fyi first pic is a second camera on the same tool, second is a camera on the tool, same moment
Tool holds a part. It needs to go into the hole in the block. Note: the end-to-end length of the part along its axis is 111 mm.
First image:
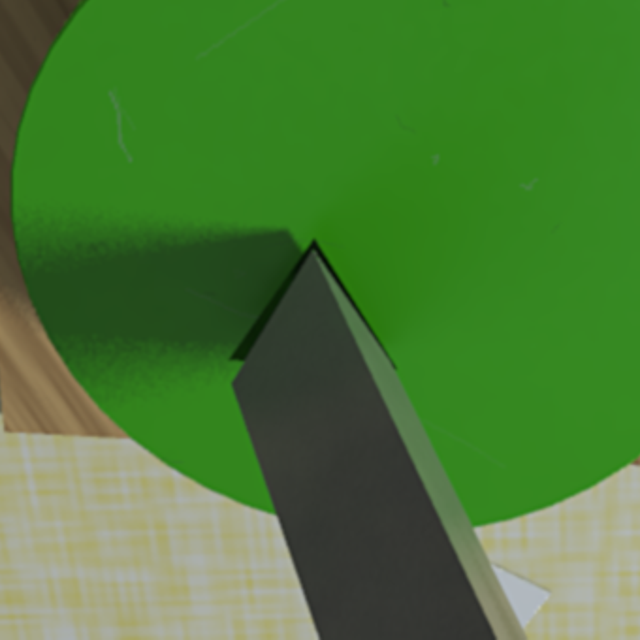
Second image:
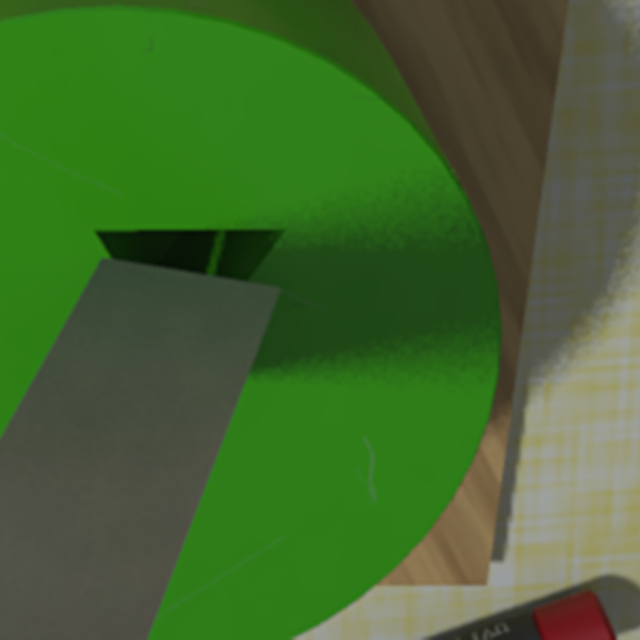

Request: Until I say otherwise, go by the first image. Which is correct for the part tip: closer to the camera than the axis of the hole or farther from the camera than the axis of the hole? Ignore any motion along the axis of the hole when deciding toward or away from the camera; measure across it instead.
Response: closer
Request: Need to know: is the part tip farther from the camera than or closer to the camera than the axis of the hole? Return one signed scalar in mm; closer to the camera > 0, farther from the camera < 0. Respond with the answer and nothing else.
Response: 2.2
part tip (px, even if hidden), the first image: [310, 328]
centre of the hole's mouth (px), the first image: [313, 323]
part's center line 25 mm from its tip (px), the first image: [356, 434]
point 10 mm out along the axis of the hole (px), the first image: [304, 364]
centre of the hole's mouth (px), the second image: [186, 278]
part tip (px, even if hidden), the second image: [189, 313]
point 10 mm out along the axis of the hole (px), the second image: [197, 320]
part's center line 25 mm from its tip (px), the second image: [138, 425]
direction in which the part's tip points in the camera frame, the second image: [0.33, -0.39, 0.86]
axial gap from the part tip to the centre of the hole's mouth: 4.6 mm
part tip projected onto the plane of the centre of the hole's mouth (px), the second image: [185, 294]
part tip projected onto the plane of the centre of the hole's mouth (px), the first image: [314, 309]
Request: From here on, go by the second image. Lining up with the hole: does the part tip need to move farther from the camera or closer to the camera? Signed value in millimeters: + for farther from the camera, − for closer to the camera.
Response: -2.1
